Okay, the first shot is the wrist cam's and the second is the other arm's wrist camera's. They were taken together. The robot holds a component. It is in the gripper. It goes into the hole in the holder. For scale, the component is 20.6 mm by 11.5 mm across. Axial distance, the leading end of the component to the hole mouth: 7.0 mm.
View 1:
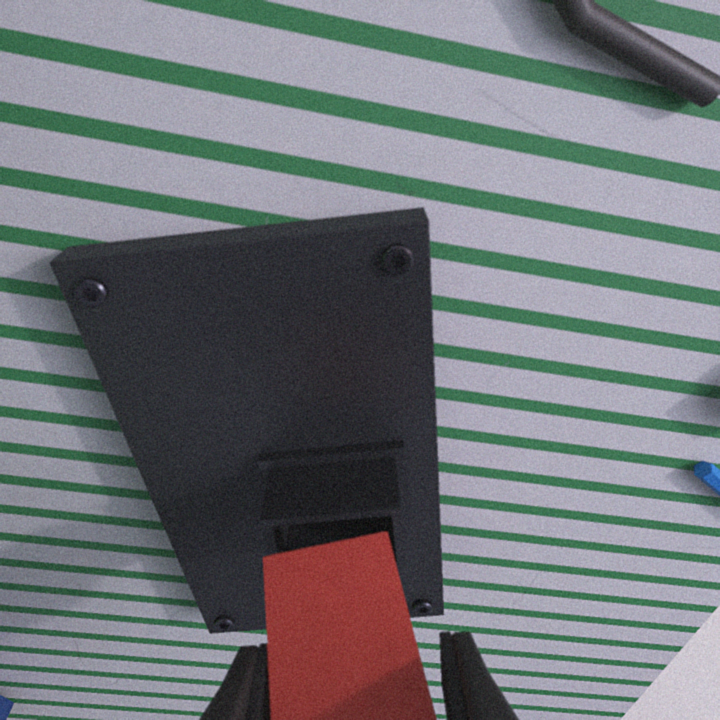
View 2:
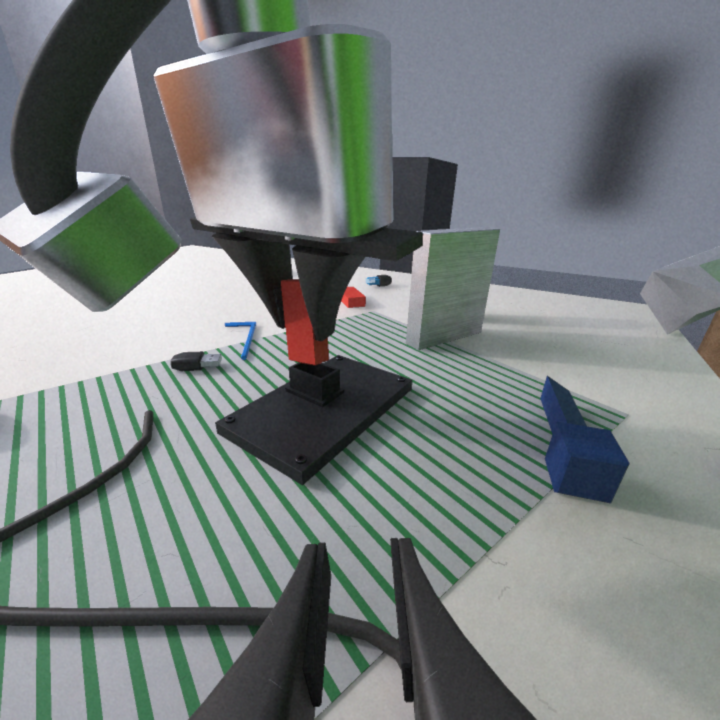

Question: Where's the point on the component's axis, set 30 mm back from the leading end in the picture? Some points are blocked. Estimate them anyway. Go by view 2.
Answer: [304, 307]
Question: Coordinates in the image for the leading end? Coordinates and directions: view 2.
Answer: [309, 360]
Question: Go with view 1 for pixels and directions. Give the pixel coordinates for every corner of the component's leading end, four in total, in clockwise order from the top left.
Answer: [266, 555], [383, 531], [386, 566], [277, 589]
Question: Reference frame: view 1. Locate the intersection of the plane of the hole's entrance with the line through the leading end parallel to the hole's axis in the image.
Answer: [330, 528]
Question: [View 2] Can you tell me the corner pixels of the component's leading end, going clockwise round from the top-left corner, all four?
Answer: [290, 360], [303, 356], [328, 360], [315, 365]
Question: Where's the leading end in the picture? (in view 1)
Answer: [329, 561]
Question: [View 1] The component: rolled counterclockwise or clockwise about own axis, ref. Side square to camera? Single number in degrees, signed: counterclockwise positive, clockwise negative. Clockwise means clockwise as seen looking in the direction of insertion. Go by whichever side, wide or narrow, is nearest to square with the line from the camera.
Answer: 1
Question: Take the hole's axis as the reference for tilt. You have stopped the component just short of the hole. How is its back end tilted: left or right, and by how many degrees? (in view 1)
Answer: Right, 10°
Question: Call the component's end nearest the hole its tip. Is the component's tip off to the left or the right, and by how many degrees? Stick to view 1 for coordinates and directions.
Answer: The left, 10°
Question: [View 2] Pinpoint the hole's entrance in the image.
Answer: [314, 368]
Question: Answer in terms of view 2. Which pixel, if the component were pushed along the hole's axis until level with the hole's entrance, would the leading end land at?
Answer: [309, 371]
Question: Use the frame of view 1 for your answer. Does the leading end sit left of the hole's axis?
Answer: Yes
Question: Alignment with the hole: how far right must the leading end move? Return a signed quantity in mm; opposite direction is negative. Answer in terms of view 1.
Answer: 1.1
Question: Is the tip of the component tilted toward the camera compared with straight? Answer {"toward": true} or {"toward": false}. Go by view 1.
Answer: {"toward": true}
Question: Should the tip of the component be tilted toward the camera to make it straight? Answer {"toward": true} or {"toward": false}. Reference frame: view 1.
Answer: {"toward": false}
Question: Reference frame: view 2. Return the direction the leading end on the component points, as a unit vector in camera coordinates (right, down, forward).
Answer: [0.04, 0.96, 0.28]
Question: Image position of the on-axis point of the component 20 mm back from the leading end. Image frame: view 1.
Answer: [348, 685]
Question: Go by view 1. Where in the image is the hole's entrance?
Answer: [335, 544]
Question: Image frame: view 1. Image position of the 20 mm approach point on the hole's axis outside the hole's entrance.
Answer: [333, 650]
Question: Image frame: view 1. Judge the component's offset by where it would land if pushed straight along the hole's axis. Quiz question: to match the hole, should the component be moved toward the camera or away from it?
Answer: Away from it
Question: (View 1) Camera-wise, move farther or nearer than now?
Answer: Farther
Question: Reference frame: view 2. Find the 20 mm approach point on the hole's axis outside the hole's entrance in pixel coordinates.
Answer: [312, 336]
